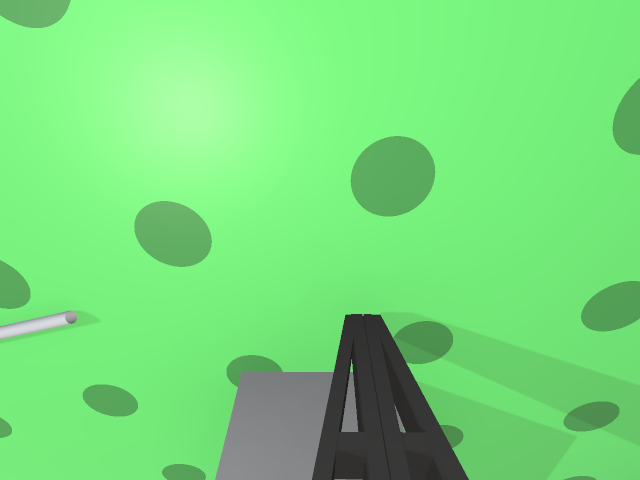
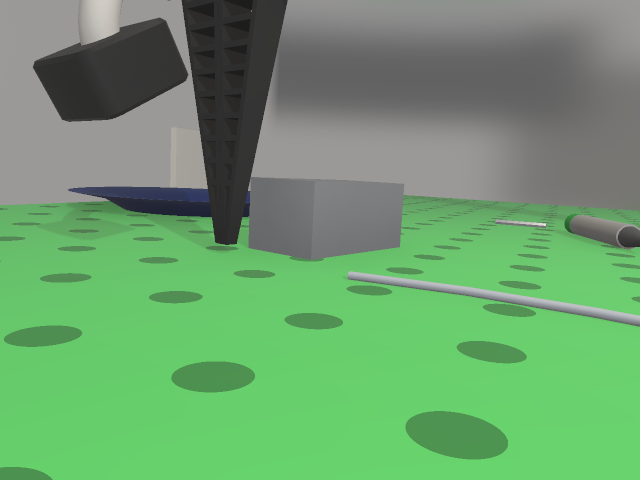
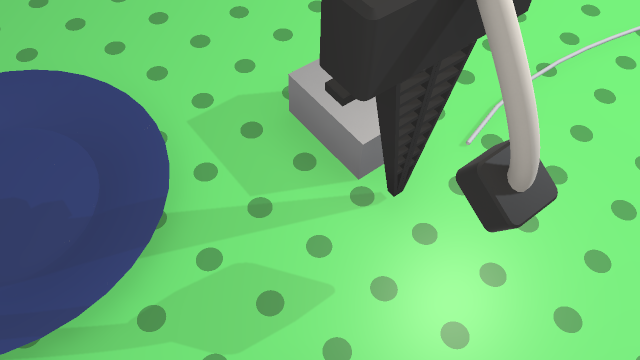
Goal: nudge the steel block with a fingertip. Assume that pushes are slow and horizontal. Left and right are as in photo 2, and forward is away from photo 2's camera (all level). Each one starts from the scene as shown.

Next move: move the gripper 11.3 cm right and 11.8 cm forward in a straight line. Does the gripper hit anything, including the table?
Yes.

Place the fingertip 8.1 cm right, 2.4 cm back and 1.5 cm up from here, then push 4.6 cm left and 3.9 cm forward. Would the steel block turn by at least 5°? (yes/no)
yes

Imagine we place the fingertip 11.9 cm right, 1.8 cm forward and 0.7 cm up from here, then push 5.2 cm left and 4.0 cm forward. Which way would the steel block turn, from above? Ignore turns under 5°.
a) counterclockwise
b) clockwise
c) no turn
a

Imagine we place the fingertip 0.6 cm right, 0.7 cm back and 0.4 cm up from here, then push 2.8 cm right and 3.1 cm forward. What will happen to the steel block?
It slides along with almost no turn.

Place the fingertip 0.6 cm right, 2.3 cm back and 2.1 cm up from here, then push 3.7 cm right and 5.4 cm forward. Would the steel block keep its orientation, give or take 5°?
Yes

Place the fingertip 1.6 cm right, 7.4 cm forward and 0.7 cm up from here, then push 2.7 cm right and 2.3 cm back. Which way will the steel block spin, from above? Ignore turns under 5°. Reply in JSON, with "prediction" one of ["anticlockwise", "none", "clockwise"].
{"prediction": "none"}

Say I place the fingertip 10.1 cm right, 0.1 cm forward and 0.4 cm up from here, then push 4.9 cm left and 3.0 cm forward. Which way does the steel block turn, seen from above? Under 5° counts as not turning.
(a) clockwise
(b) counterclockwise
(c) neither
a

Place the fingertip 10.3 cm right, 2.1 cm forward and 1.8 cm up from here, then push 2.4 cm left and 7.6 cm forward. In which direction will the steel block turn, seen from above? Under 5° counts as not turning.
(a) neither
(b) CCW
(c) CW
b
